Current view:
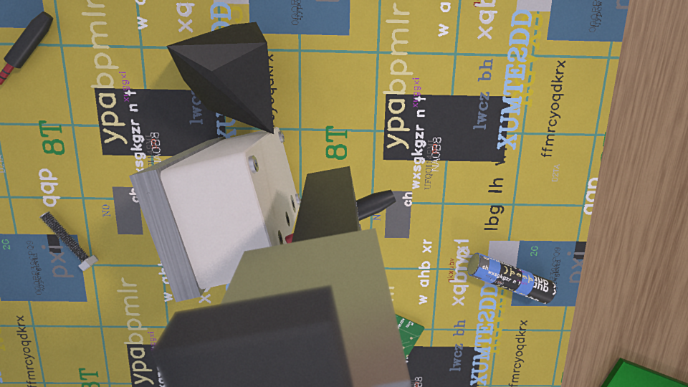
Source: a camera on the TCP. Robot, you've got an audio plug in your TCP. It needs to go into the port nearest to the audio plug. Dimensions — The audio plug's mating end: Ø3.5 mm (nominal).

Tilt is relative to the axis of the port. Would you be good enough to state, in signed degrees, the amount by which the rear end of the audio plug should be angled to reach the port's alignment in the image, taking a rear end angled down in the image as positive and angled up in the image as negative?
+10°
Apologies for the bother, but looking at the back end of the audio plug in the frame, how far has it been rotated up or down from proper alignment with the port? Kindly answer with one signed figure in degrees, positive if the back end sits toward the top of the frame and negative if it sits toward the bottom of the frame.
+10°
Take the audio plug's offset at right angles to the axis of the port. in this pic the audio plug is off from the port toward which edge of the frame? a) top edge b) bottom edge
b
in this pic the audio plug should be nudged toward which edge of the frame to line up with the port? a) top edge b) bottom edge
a
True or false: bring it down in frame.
False
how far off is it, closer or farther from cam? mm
closer, 4 mm
